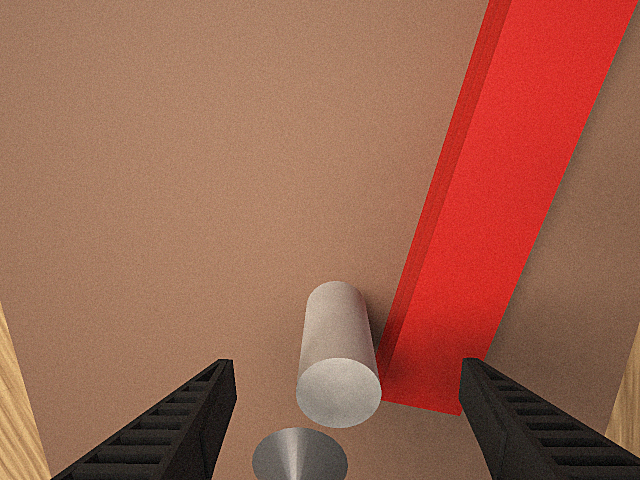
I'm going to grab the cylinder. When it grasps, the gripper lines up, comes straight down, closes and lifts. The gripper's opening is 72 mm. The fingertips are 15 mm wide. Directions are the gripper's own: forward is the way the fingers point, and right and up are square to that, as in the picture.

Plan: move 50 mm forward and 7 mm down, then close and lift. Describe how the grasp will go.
It's held firmly, and lifts cleanly.

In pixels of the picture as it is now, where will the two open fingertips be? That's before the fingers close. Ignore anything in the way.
(262, 318) and (421, 317)

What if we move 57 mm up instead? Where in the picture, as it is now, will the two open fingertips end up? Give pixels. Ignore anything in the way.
(215, 205) and (479, 200)

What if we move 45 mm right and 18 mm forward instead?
(368, 346) and (570, 345)

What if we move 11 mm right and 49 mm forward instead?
(285, 306) and (448, 304)

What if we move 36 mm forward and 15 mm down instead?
(258, 350) and (428, 350)

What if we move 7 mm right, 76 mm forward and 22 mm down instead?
(285, 319) and (422, 318)

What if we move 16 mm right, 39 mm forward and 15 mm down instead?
(295, 346) and (463, 345)

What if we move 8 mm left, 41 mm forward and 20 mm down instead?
(242, 355) and (406, 355)
